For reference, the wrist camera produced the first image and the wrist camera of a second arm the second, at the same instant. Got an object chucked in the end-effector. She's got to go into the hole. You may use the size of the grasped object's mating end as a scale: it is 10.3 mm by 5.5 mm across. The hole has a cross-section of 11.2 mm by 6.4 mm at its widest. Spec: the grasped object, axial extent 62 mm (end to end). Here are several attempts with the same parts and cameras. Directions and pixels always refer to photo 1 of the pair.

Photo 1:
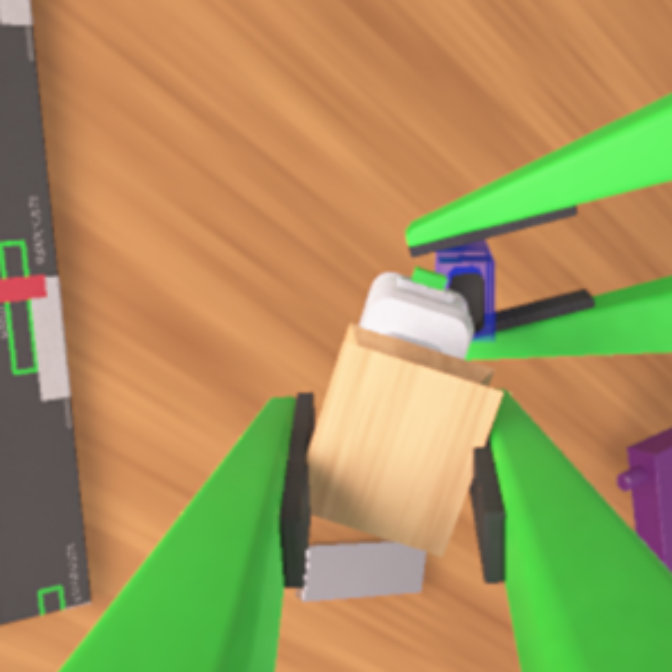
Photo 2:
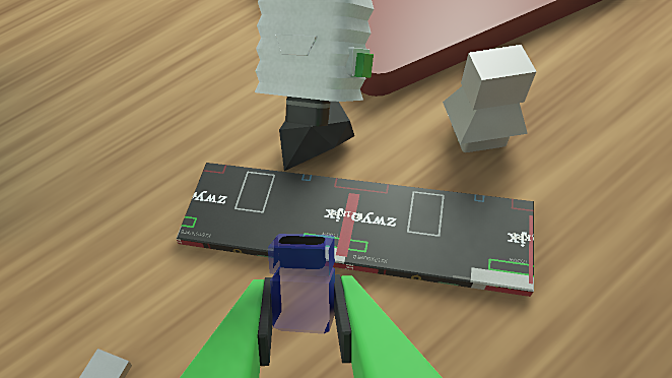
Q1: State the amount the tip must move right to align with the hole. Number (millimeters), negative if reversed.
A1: 12.1

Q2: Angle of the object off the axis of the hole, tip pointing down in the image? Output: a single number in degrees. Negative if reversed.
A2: 6.0

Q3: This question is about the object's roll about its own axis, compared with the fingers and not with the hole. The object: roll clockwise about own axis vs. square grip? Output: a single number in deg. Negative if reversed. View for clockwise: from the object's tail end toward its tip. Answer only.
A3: 19.9
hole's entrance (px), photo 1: [467, 303]

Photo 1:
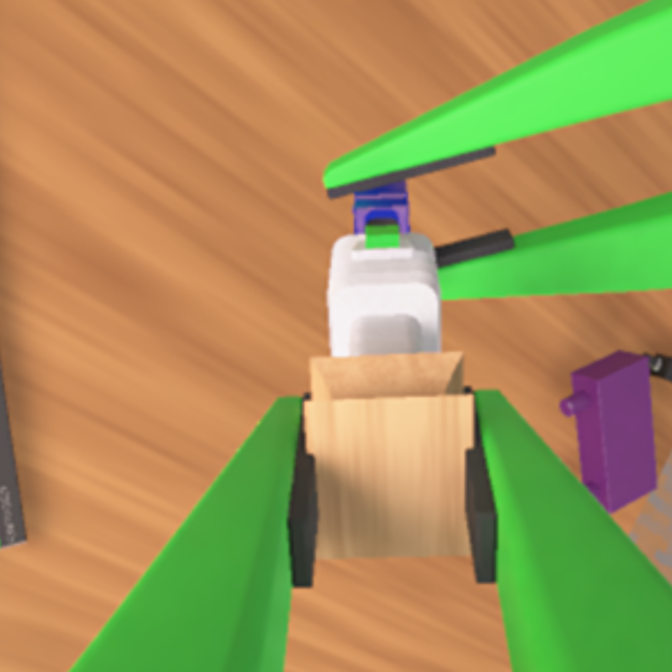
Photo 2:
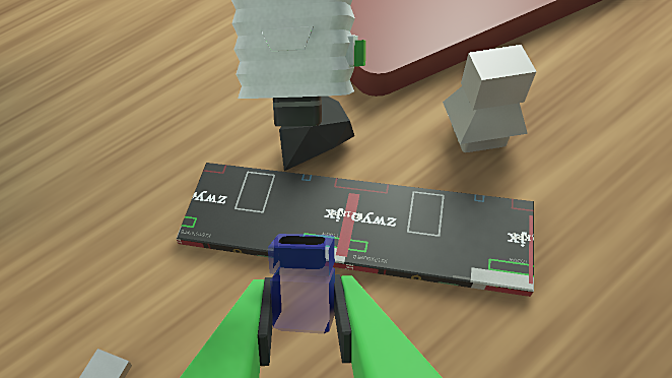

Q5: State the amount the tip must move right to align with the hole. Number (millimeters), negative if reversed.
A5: 0.0

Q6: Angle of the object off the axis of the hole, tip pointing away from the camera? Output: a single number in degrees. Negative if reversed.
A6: 0.0

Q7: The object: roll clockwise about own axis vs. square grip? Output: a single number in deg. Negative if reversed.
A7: 0.0
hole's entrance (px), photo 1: [382, 248]
